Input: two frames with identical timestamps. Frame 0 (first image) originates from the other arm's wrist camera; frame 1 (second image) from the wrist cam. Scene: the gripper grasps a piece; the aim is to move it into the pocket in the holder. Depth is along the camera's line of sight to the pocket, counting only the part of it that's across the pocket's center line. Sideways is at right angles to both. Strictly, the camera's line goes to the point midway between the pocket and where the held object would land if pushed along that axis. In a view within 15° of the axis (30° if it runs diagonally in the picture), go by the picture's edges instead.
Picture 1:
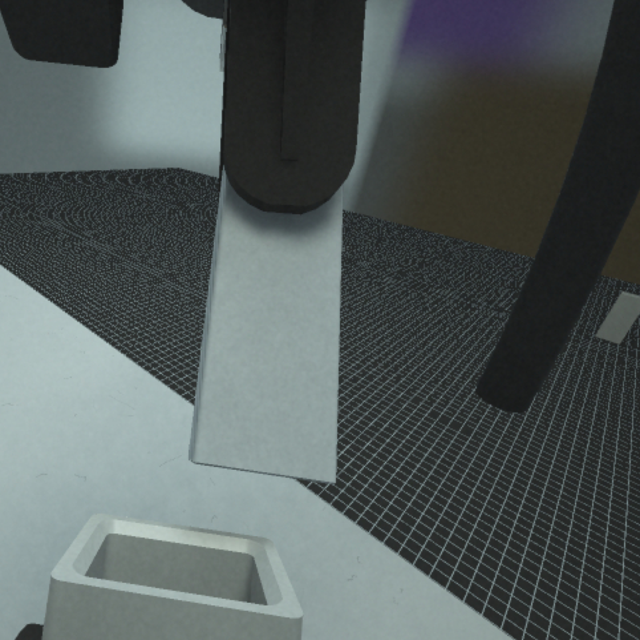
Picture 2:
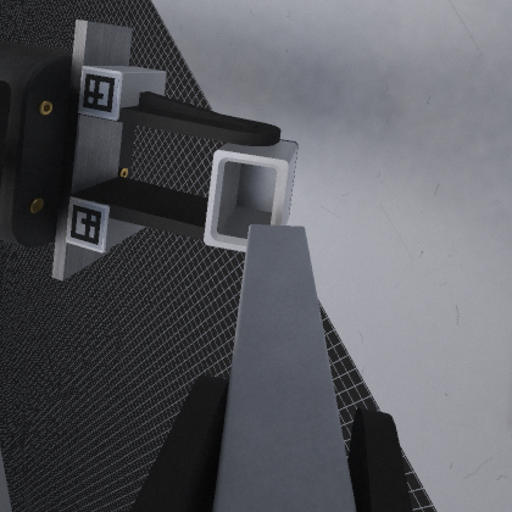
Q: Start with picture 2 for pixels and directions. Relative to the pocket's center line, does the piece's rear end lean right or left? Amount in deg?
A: 10° right

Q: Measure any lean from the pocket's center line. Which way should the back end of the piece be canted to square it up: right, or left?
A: It should be canted left.

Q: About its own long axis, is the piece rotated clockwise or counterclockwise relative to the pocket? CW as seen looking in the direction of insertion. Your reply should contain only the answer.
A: counterclockwise

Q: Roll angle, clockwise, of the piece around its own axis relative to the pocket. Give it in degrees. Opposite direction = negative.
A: -3

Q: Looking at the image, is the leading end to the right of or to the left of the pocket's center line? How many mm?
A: 14.7 mm right

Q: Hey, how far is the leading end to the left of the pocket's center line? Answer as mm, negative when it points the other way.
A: -14.7

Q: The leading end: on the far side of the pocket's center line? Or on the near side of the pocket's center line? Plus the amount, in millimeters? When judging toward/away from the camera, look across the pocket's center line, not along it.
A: 7.1 mm to the far side

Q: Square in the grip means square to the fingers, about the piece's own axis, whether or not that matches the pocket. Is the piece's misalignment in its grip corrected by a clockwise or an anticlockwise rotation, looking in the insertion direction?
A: Clockwise
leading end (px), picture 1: (254, 470)
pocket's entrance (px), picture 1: (178, 555)
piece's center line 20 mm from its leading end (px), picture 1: (263, 353)
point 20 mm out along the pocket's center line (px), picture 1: (194, 408)
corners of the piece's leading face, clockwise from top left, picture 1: (187, 459), (305, 477), (337, 485), (192, 463)
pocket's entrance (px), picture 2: (245, 203)
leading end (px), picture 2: (274, 263)
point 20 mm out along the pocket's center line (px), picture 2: (226, 232)
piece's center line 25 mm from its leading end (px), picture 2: (275, 329)
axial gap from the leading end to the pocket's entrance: 10.0 mm
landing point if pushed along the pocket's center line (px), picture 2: (280, 246)
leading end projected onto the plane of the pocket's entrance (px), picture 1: (249, 533)
